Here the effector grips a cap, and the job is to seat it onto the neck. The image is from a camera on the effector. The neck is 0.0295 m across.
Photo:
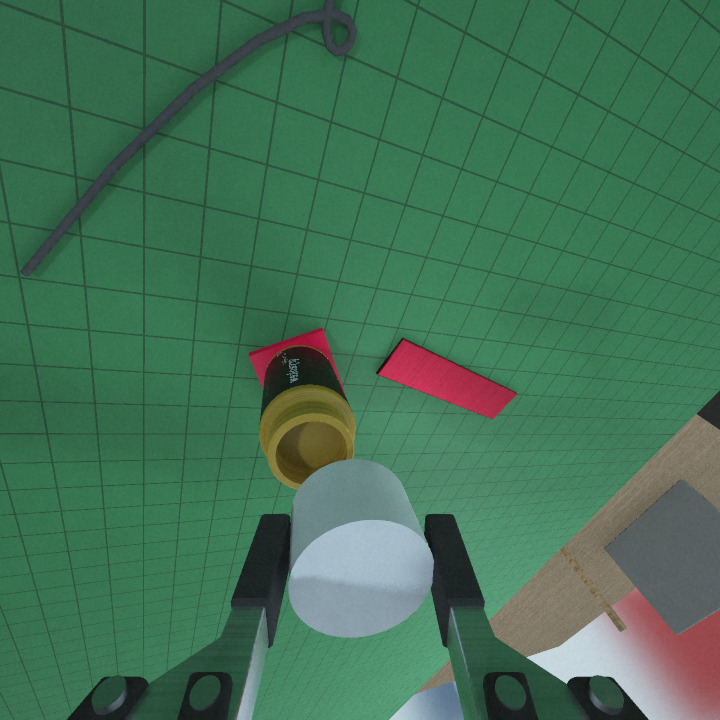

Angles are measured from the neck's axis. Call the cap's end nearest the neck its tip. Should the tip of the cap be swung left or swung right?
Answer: It should be swung left.
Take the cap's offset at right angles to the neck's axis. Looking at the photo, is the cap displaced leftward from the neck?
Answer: No
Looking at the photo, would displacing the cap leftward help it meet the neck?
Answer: Yes
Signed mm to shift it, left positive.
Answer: 7.8 mm
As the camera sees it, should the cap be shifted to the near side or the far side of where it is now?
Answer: the near side
